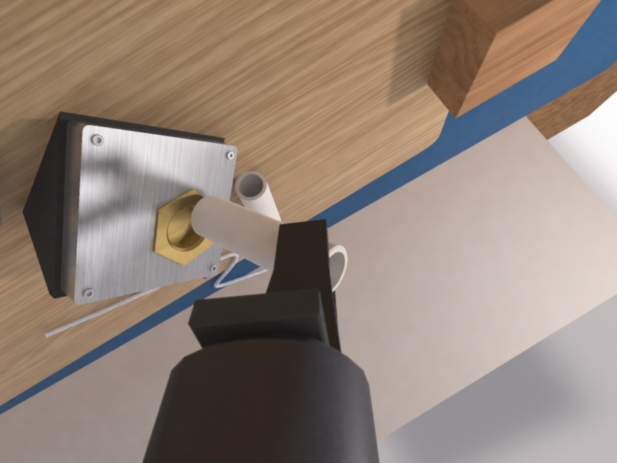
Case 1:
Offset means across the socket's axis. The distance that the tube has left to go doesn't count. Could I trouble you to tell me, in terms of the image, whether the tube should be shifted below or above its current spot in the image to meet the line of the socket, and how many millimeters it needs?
Below, 11 mm

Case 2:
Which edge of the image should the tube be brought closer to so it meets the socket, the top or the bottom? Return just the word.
bottom

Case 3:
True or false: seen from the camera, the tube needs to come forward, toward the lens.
True

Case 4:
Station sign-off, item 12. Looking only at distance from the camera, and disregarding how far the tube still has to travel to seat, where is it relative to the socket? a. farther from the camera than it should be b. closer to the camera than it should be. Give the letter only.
a
